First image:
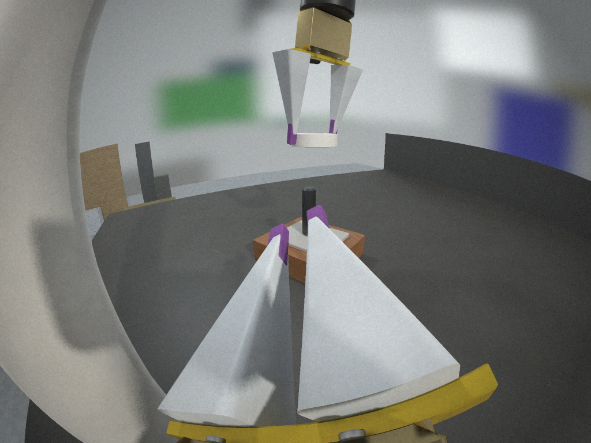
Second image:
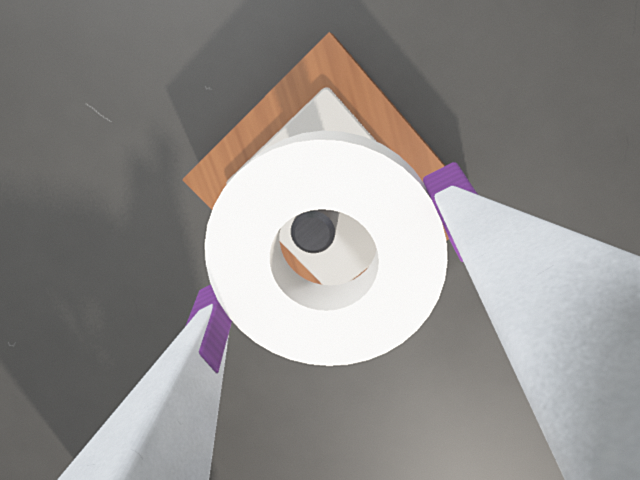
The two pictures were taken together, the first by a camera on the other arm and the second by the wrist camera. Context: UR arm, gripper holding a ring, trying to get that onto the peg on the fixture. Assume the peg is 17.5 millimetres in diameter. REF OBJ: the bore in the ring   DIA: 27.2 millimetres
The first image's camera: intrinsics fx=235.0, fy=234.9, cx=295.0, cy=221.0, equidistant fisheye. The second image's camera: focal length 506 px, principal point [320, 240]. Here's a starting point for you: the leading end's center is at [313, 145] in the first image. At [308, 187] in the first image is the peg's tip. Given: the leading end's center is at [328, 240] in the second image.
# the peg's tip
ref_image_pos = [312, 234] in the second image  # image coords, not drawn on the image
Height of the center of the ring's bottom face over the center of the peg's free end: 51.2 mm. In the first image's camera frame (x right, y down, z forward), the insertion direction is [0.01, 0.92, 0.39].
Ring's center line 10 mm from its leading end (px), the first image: [313, 137]
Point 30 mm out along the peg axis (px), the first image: [308, 163]
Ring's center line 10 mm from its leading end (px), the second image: [325, 253]
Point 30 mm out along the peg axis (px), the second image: [302, 264]
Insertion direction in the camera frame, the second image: [0.09, -0.34, 0.94]
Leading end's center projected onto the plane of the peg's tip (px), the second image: [338, 193]
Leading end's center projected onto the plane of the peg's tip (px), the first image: [313, 184]
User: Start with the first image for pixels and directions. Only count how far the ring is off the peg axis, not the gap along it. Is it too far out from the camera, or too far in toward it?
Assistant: Too far out from the camera, 18 mm.
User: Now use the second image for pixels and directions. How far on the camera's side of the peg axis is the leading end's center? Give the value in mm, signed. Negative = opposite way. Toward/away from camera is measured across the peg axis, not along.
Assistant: 18
